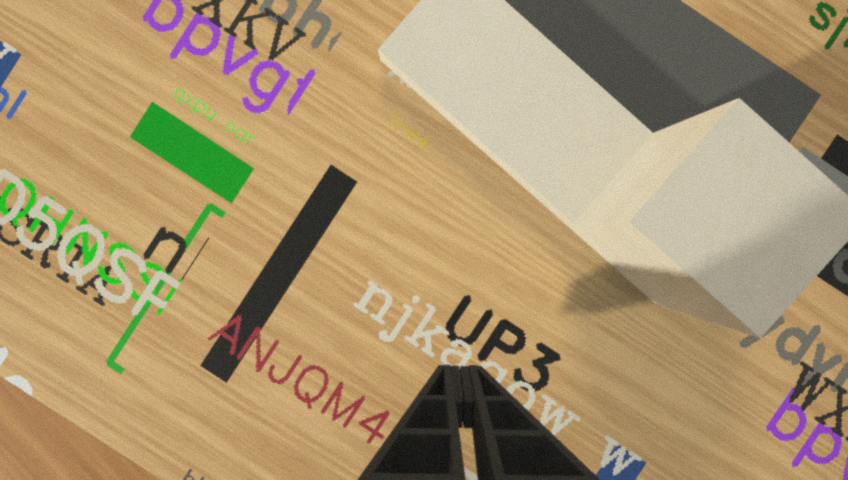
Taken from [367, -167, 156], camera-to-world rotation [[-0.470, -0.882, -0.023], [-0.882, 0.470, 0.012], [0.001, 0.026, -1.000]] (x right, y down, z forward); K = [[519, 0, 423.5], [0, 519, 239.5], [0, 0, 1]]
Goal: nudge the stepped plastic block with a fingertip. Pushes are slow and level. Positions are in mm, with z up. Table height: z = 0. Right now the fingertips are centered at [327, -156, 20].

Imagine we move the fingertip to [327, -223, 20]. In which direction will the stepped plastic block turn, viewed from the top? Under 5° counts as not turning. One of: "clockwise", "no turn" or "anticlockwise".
anticlockwise

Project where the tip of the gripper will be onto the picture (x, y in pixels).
[685, 259]

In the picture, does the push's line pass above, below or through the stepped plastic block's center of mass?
Below it
